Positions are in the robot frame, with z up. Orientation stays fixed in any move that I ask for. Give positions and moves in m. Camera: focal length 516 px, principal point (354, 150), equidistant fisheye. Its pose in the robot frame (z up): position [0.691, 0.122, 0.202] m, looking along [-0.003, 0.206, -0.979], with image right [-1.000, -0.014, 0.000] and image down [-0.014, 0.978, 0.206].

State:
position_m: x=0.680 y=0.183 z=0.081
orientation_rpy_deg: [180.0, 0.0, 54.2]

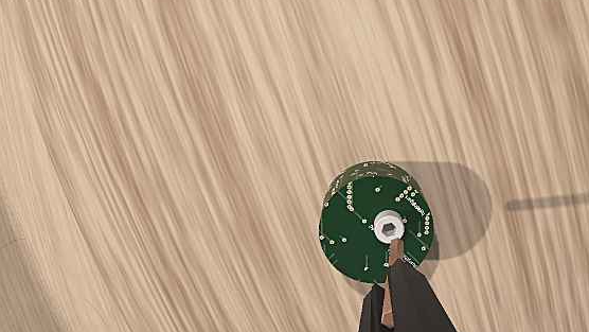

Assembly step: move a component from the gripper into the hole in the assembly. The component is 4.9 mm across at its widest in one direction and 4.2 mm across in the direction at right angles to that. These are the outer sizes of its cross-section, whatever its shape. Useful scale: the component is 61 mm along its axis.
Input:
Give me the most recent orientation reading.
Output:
[180.0, 0.0, 54.2]

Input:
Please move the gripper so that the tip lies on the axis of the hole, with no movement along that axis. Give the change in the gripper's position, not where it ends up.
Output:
x=0.002 y=0.000 z=0.000
